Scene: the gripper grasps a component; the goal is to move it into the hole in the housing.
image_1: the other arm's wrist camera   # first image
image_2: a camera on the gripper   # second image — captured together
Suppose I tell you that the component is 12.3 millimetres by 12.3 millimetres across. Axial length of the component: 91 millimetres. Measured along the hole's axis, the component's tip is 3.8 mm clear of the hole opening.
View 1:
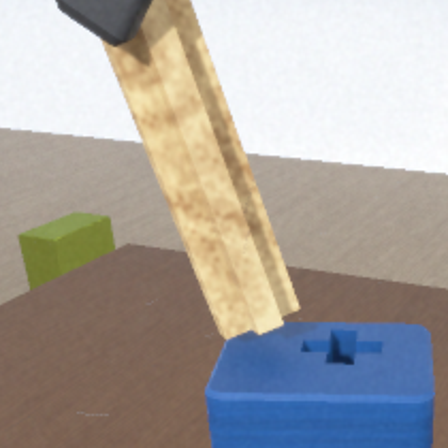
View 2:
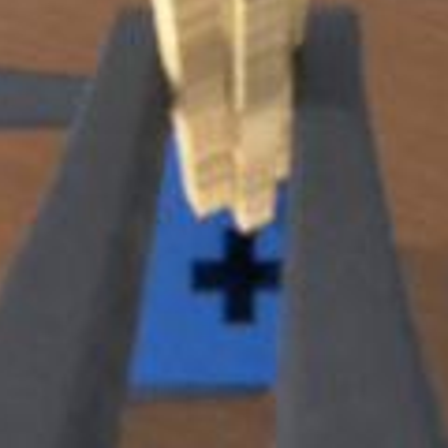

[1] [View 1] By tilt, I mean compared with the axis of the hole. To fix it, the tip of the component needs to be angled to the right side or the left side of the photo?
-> It needs to be angled to the left side.

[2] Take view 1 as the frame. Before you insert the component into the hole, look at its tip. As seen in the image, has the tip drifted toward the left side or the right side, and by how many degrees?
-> The right side, 16 degrees

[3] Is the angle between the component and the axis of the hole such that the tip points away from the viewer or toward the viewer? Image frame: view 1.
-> toward

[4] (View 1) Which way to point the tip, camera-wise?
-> Away from the camera.

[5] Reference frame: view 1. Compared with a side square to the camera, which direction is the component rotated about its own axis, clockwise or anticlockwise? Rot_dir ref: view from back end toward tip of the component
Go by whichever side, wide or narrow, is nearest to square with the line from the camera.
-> anticlockwise

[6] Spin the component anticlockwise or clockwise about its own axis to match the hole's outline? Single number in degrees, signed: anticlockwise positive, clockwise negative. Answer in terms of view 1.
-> -26

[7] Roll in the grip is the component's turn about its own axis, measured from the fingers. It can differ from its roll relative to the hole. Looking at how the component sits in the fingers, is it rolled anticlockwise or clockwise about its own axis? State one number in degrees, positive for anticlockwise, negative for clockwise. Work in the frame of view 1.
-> +27

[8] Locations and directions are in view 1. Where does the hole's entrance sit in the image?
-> (342, 346)

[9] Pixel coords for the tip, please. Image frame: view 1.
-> (260, 321)

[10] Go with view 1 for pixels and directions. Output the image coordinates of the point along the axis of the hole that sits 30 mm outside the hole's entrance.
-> (337, 146)

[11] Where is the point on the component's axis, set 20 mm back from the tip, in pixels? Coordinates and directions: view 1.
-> (211, 193)

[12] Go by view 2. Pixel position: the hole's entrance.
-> (238, 276)

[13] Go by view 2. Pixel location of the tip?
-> (236, 181)

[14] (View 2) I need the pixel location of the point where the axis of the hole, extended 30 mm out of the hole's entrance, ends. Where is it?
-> (218, 311)

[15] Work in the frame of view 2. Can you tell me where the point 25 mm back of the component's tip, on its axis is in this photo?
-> (235, 130)

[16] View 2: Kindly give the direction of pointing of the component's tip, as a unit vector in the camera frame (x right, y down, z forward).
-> [-0.06, 0.32, 0.94]

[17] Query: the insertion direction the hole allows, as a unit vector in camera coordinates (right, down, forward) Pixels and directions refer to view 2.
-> [0.01, 0.03, 1.00]

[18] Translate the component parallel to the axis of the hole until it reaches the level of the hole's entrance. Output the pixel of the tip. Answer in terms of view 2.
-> (239, 179)

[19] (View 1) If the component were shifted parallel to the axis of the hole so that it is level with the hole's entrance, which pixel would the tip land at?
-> (262, 344)

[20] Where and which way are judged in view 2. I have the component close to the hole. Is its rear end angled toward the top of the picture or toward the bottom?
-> Top
